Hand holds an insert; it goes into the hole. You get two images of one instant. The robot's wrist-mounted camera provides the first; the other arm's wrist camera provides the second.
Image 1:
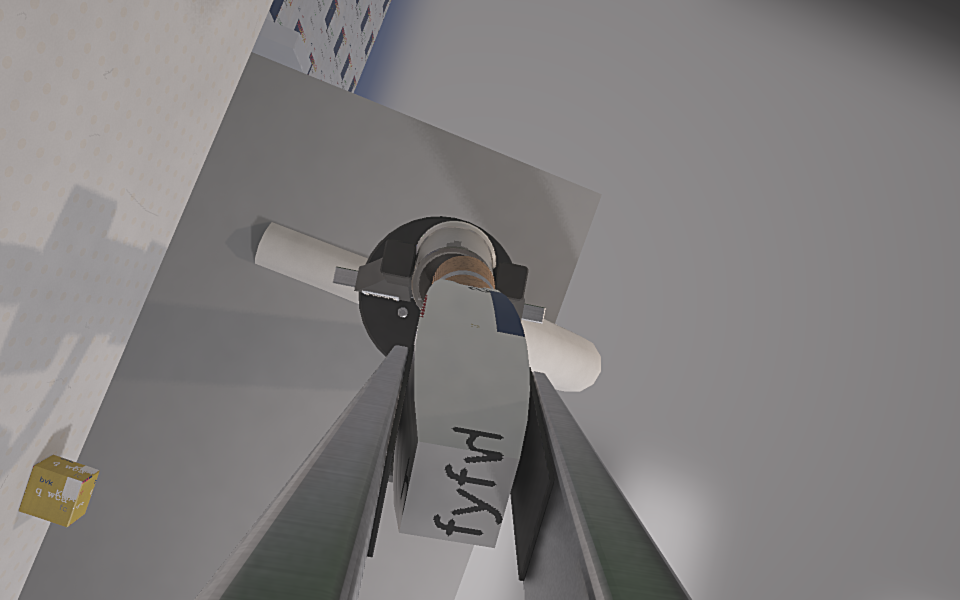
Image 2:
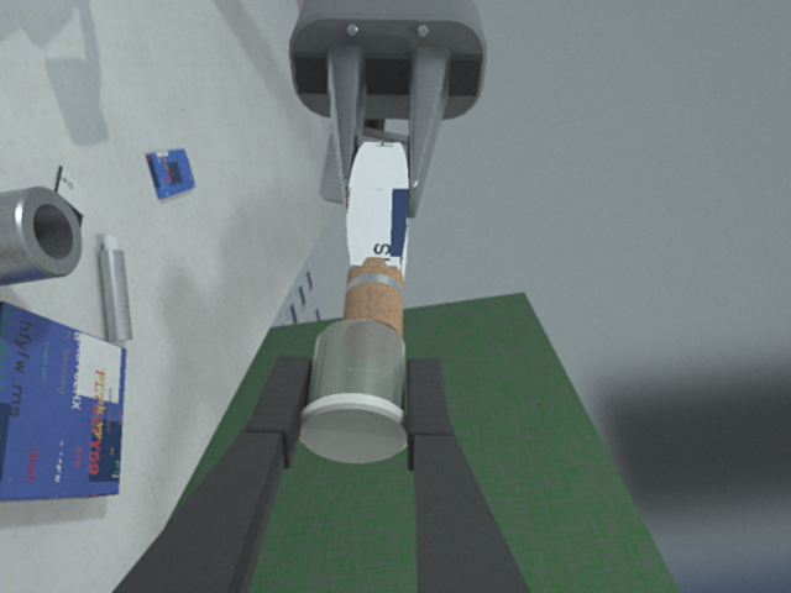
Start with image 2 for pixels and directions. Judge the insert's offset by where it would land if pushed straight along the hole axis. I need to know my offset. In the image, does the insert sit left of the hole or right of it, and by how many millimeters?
Right of it, 2.9 mm
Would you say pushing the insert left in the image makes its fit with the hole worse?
No
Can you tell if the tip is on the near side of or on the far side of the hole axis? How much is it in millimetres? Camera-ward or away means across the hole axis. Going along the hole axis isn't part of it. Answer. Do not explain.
far side, 2.8 mm
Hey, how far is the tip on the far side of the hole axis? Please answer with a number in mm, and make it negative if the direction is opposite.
2.8
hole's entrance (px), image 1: [452, 286]
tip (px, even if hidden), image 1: [463, 284]
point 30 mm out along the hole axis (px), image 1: [449, 325]
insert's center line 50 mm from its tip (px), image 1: [461, 361]
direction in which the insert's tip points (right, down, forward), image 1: [-0.02, -0.34, 0.94]
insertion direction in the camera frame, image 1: [-0.02, -0.34, 0.94]
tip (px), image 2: [371, 339]
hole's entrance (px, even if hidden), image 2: [360, 347]
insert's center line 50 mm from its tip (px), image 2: [378, 228]
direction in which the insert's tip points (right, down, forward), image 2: [-0.01, 0.72, -0.69]
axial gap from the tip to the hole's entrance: 5.1 mm
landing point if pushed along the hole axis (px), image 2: [370, 354]
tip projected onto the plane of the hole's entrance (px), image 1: [463, 279]
